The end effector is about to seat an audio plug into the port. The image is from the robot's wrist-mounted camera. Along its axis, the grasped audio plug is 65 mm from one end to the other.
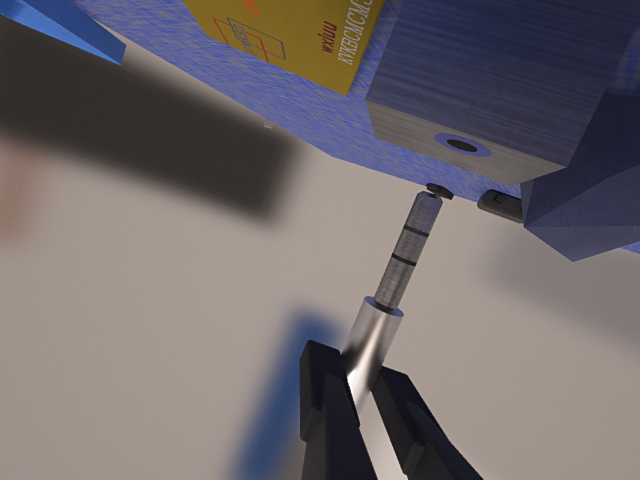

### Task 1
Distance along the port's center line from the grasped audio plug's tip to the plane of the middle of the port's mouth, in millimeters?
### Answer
12 mm
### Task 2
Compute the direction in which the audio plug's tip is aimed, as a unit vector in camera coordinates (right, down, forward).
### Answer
[0.35, -0.92, -0.15]
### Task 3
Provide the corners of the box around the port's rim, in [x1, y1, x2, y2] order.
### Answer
[446, 139, 477, 151]
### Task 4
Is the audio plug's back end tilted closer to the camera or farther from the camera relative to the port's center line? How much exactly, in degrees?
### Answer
farther, 1°
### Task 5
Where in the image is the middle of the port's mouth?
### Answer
[461, 145]
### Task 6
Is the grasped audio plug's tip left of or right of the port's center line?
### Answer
left
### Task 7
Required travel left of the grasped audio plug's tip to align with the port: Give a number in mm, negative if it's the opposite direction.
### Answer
-2
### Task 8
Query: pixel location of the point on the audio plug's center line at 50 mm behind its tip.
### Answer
[354, 374]
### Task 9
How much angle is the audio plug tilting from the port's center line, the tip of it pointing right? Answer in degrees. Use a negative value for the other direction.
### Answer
-1
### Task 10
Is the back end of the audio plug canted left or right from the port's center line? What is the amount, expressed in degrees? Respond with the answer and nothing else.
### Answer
right, 1°
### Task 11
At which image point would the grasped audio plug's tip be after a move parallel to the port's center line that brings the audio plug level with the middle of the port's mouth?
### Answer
[453, 146]
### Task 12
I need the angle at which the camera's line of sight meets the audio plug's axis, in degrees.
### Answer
85°
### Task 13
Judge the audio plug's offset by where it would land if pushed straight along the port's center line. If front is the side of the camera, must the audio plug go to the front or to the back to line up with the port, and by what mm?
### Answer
To the front, 3 mm.
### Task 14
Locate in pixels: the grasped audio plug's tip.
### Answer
[431, 194]
